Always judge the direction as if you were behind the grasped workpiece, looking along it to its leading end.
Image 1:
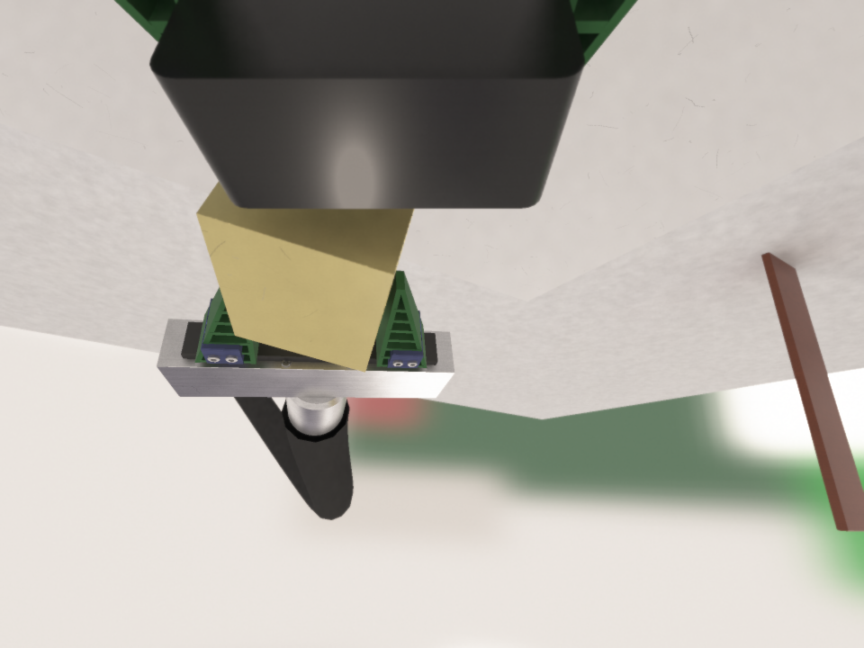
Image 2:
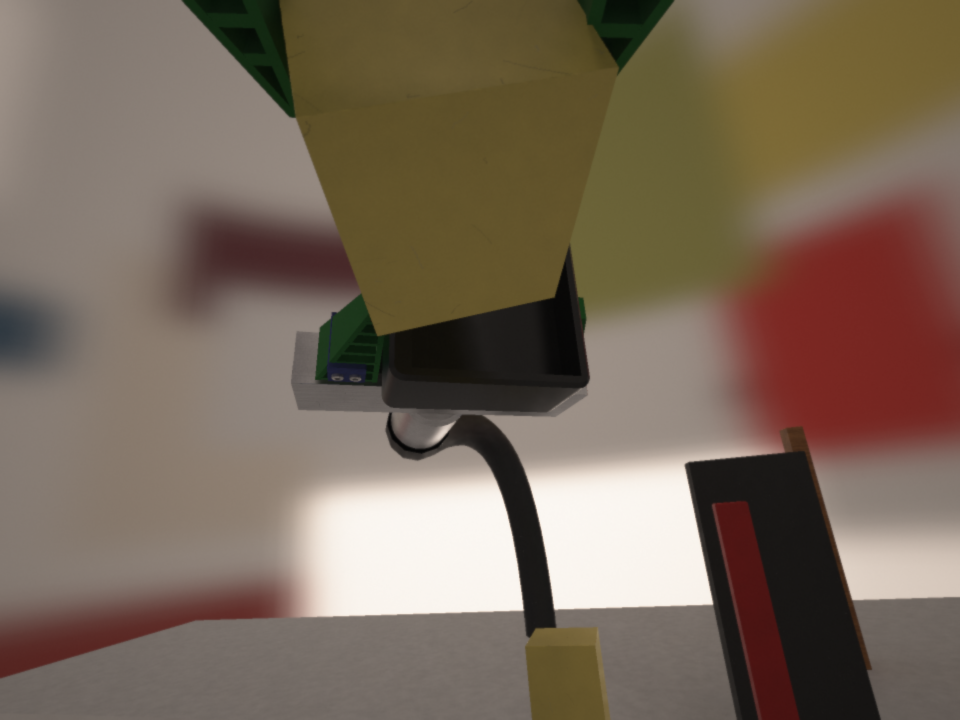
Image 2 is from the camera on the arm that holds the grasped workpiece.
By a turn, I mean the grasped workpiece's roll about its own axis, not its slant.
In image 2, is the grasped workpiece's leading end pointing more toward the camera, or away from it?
Away
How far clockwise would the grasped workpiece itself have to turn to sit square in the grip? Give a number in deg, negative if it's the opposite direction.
+16
